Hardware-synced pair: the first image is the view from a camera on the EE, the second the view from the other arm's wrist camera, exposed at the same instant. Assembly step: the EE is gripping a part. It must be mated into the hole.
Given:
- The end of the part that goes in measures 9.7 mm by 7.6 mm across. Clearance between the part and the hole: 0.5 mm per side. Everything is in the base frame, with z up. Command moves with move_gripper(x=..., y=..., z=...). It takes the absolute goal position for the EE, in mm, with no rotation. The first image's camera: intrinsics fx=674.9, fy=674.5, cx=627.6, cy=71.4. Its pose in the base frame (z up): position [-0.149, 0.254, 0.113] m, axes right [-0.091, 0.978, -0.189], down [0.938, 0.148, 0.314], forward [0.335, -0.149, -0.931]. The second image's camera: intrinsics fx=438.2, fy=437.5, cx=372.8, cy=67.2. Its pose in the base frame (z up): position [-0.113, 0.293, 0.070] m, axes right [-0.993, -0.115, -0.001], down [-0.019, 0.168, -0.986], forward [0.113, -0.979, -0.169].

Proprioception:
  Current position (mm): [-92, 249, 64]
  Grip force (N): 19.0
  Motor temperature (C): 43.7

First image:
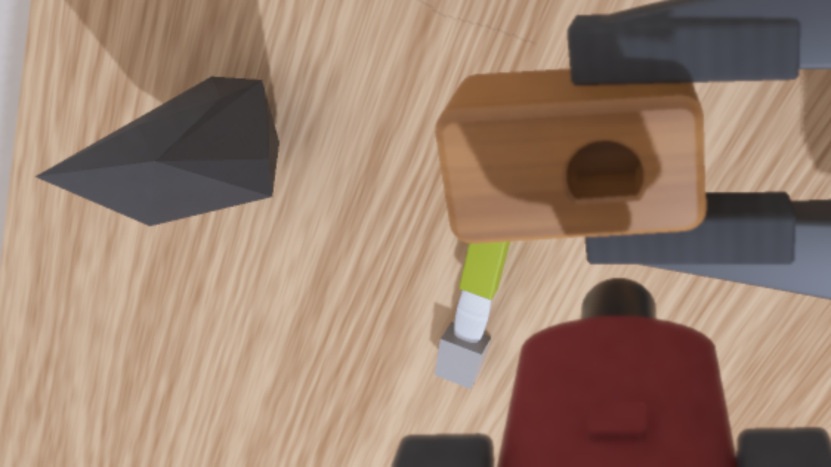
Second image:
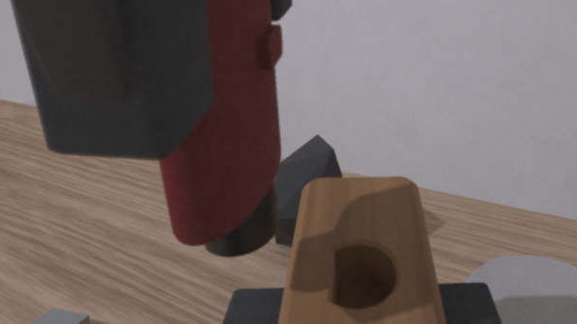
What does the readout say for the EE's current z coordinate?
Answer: 64 mm
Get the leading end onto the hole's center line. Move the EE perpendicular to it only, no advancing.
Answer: move_gripper(x=-106, y=246, z=64)
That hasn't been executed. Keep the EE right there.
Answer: move_gripper(x=-92, y=249, z=64)
